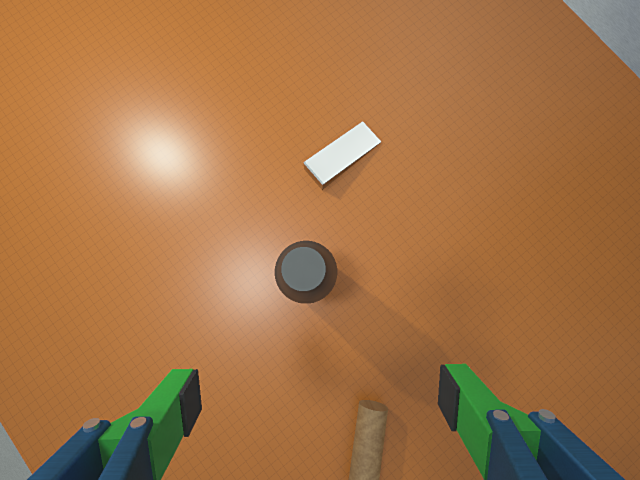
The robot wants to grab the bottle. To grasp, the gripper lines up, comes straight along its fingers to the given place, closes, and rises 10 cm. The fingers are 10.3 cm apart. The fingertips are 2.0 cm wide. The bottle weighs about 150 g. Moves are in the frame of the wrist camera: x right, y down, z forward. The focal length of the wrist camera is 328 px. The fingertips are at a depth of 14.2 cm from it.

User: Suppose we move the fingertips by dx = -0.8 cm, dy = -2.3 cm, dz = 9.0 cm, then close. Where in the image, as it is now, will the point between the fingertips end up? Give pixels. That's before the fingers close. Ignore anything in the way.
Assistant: (308, 297)

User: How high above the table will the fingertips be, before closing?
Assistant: 11.6 cm

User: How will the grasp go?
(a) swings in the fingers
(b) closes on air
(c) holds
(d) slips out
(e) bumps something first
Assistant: d
